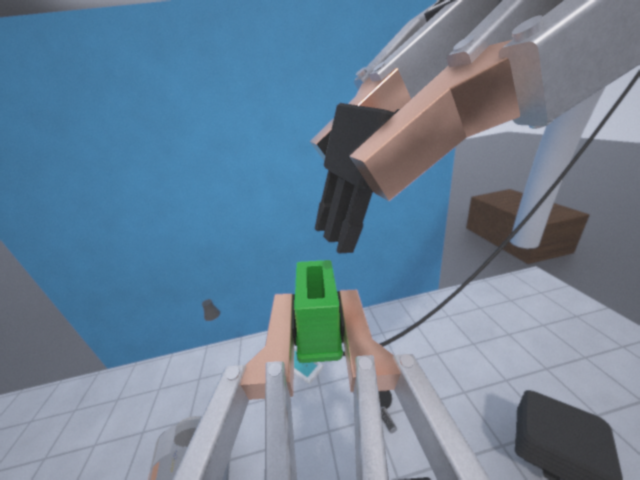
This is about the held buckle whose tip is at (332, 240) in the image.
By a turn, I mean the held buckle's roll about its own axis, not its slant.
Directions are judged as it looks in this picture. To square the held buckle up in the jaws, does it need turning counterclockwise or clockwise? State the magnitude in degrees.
Clockwise, 10 degrees
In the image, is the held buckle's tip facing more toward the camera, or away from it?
Away
